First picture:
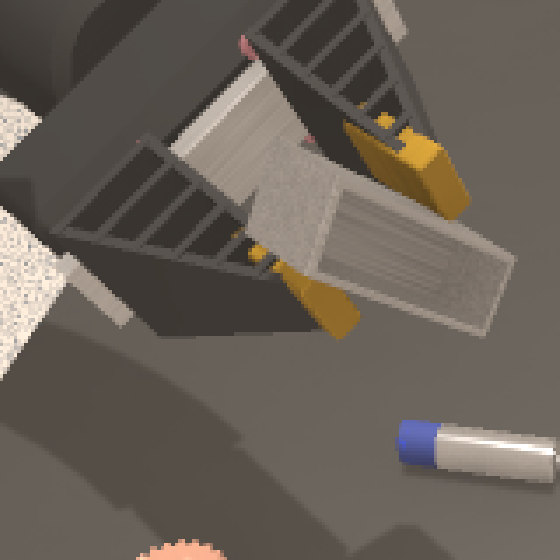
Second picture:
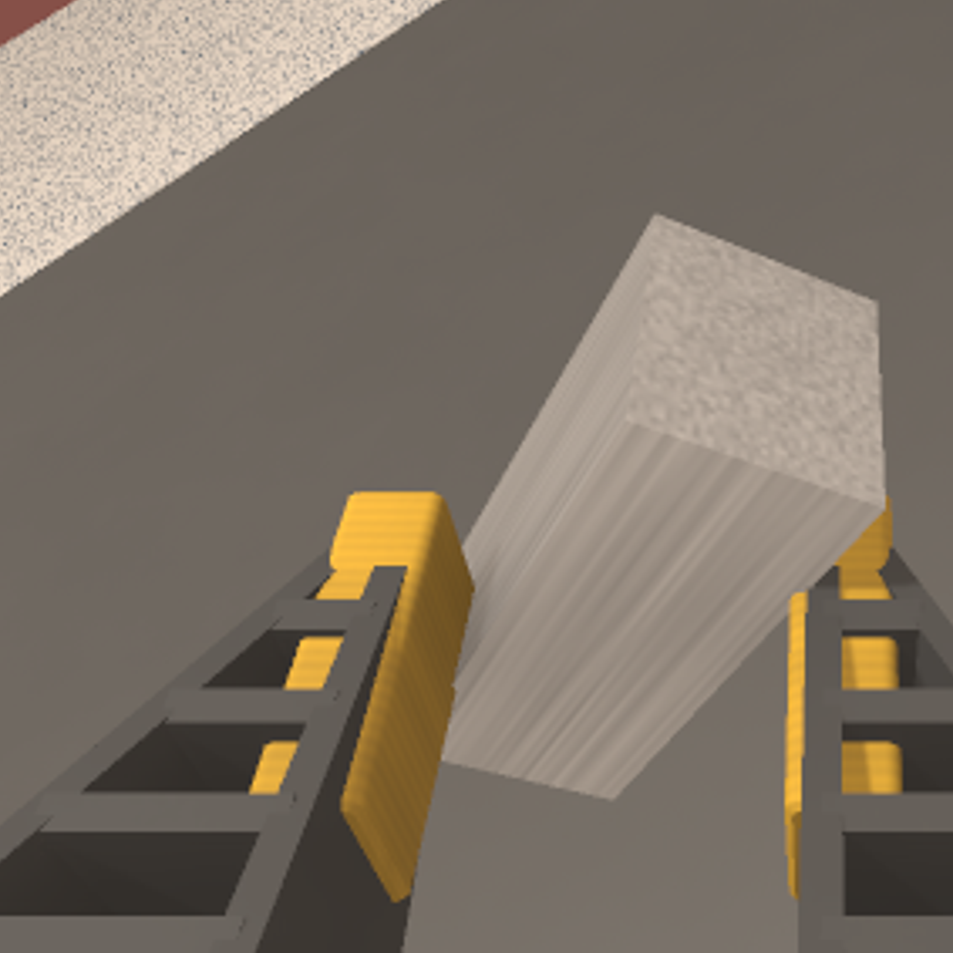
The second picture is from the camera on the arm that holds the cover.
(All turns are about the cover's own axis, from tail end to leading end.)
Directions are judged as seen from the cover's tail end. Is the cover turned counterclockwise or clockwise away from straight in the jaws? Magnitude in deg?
clockwise, 29°

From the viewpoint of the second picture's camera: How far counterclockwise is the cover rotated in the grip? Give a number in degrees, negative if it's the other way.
-29

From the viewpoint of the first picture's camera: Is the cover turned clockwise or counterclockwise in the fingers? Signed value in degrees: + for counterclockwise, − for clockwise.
29
